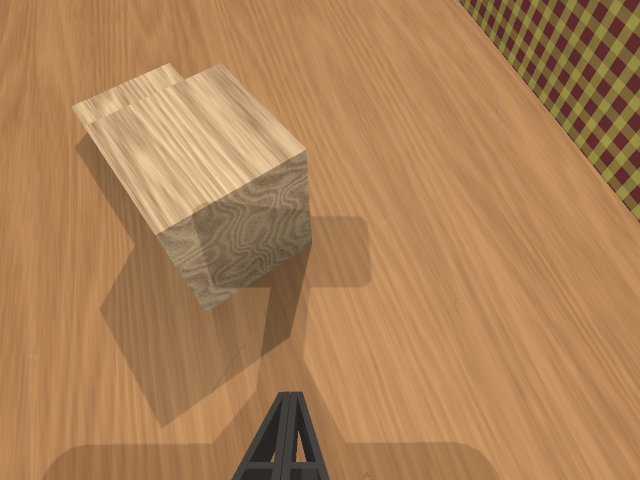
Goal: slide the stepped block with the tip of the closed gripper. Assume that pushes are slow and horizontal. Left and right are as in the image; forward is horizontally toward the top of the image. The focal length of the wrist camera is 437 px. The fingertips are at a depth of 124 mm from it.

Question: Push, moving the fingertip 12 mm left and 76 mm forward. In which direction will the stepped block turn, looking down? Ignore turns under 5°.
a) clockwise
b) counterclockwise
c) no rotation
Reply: b
